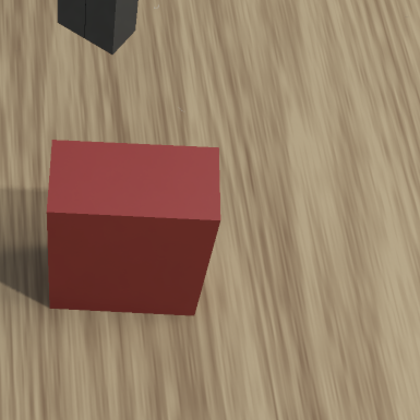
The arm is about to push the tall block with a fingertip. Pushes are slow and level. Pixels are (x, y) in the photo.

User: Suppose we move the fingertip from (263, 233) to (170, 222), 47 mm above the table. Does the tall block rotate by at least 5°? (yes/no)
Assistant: no

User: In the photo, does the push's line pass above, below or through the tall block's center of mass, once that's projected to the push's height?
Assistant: Through it
